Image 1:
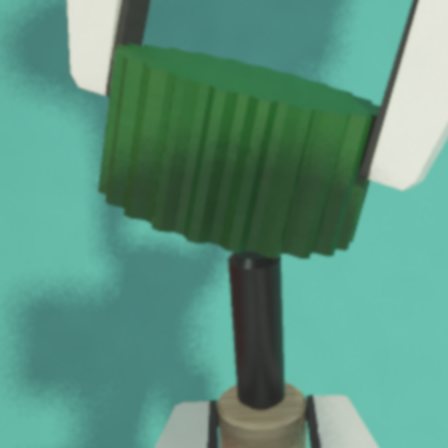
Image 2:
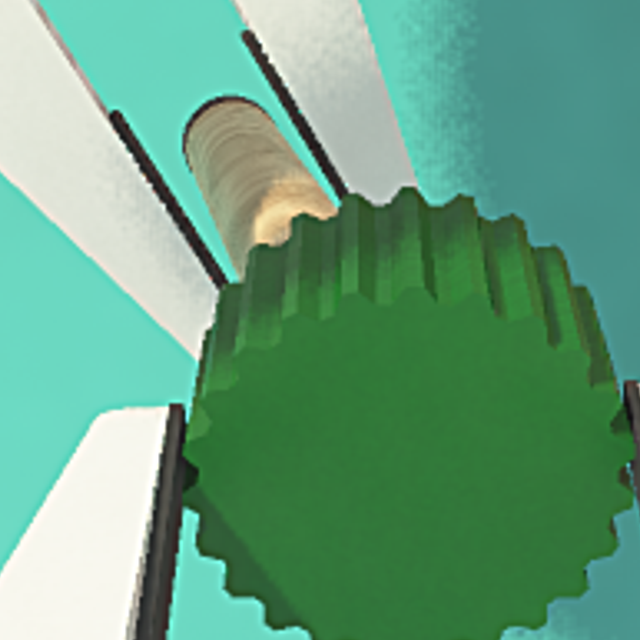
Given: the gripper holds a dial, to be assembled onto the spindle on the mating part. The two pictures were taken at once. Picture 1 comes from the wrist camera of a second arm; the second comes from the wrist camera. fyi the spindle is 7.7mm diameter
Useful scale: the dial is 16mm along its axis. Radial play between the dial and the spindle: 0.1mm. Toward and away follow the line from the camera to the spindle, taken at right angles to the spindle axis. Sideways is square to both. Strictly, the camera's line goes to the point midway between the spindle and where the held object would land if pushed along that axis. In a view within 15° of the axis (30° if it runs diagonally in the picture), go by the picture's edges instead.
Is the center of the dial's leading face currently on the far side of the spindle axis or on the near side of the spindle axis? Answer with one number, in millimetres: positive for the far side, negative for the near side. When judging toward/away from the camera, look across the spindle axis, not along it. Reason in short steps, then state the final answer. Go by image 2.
Image 2: leading end at (404, 372), spindle at (378, 399)
Image 1: leading end at (228, 209), spindle at (254, 251)
Let g be the gap along the axis, d the offset away from image 2's camera, and s the offset to the right in image 2
s ≈ 3.1 mm
In image 2 it looks -0.8 mm out along the axis: 0.41 g + 0.91 d - 0.02 s = -0.8
In image 1 it looks 5.6 mm out along the axis: 0.92 g + 0.38 d = 5.6
Solving: g = 7.9 mm, d = -4.4 mm
Answer: -4.4
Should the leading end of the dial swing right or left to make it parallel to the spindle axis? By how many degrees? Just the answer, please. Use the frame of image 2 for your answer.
15 degrees left
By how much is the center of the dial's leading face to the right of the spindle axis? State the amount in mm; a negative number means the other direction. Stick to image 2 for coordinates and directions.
3.1
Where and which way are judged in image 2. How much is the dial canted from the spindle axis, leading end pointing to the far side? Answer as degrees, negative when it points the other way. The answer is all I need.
-4
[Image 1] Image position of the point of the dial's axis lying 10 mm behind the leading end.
(244, 132)
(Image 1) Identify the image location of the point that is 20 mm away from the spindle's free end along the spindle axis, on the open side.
(246, 104)
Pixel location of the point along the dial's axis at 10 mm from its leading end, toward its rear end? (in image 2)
(407, 439)
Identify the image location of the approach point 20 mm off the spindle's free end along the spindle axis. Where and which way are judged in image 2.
(432, 492)
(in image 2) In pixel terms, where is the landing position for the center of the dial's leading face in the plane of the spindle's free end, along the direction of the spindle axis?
(384, 342)
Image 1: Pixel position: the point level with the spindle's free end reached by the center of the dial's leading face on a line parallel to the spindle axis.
(232, 265)
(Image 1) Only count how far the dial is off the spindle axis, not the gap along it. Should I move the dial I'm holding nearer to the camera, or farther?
I should move it farther.
